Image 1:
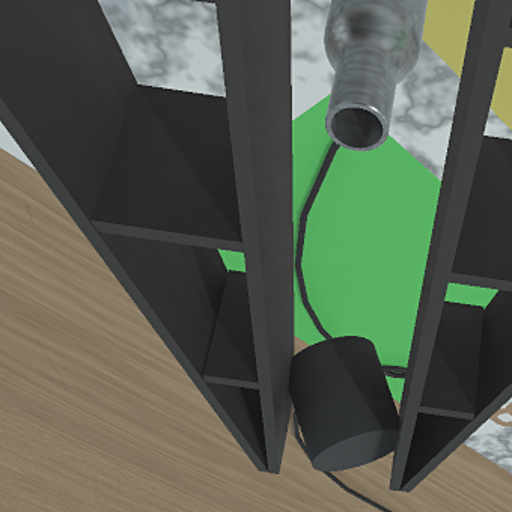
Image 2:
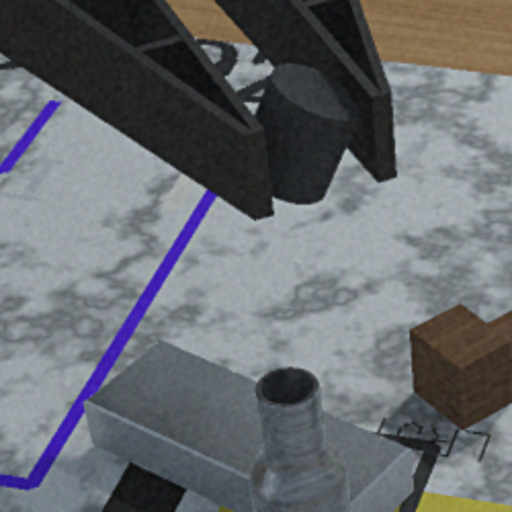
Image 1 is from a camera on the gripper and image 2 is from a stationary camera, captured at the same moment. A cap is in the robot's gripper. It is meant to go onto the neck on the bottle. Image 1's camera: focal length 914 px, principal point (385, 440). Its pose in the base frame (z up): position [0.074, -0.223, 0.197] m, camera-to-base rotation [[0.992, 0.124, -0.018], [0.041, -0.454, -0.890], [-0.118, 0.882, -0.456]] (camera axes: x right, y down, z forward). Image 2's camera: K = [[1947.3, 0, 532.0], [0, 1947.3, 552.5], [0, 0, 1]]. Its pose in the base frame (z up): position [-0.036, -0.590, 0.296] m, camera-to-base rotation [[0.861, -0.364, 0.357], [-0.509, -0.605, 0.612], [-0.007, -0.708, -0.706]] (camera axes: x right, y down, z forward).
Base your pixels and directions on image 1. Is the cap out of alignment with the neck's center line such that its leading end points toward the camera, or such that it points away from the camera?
toward
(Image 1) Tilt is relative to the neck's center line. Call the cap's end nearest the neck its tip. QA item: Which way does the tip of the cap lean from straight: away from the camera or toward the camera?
The tip leans 4.7° toward the camera.
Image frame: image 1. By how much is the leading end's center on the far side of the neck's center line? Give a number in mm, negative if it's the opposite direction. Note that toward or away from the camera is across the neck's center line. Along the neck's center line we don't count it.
4.0
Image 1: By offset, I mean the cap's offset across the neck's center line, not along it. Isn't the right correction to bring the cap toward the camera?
Yes
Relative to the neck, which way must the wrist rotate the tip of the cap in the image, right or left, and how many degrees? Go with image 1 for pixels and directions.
Right, 25.7 degrees
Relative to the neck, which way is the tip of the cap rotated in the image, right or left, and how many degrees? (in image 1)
Left, 25.7 degrees
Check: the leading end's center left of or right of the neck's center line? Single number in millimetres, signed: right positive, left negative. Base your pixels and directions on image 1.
2.2
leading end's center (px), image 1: (328, 359)
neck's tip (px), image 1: (356, 128)
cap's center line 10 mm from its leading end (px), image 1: (347, 416)
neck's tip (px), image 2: (287, 386)
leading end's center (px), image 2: (280, 177)
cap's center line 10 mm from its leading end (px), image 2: (303, 124)
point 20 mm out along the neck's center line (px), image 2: (275, 295)
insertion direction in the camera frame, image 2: [0.01, 0.71, 0.71]
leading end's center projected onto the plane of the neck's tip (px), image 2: (306, 396)
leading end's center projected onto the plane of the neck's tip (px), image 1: (365, 146)
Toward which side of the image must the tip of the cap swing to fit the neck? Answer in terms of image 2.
Right
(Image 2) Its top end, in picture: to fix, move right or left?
left
